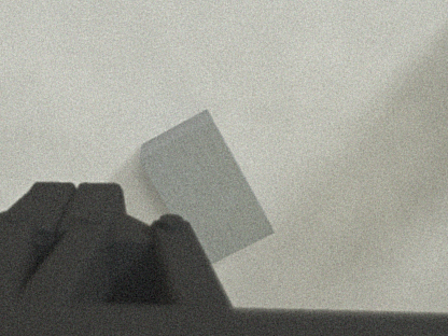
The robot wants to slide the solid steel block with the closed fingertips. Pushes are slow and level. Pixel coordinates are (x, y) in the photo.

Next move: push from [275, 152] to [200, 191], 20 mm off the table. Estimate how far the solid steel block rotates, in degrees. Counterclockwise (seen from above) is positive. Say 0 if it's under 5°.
0
